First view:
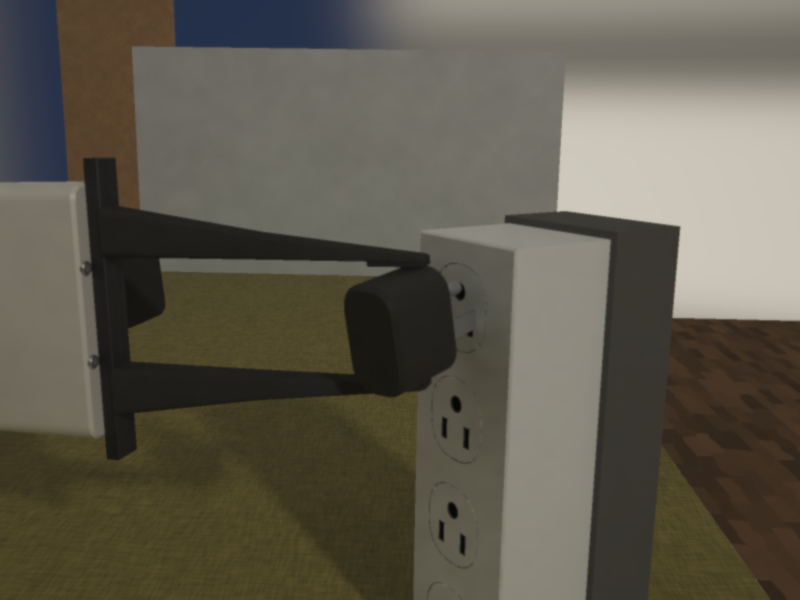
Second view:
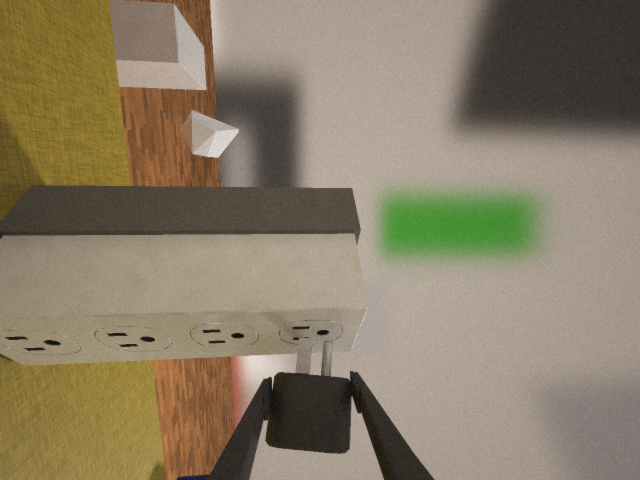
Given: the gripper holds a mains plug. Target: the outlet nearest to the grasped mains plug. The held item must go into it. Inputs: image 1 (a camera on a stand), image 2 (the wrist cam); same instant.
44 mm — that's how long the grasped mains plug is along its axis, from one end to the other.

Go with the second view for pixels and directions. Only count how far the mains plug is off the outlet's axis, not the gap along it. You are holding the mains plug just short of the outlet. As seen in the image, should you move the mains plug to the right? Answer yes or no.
No

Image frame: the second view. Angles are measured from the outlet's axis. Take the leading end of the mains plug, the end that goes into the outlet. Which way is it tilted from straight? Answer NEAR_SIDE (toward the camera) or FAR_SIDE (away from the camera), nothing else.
NEAR_SIDE

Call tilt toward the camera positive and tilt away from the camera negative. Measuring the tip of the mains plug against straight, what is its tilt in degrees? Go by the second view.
+12.9°

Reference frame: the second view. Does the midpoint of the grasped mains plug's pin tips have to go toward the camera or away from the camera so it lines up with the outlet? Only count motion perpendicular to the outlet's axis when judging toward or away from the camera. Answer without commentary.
toward

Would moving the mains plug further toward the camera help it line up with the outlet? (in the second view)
Yes

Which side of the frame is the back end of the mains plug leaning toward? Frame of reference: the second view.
Left

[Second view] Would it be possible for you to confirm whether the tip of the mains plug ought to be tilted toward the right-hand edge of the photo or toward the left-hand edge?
It ought to be tilted toward the left-hand edge.
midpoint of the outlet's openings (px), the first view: [459, 307]
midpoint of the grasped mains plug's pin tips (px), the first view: [458, 302]
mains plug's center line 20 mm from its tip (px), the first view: [421, 319]
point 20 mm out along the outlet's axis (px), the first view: [413, 314]
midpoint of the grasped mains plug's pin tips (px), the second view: [316, 340]
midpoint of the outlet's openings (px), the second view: [311, 333]
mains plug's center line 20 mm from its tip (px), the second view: [312, 384]
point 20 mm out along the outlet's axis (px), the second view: [313, 375]
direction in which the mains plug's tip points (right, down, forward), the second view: [0.08, -0.88, 0.46]
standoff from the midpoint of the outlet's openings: 2.8 mm
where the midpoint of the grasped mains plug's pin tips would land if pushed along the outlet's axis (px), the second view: [316, 335]
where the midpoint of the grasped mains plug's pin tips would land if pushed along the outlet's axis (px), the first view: [464, 301]
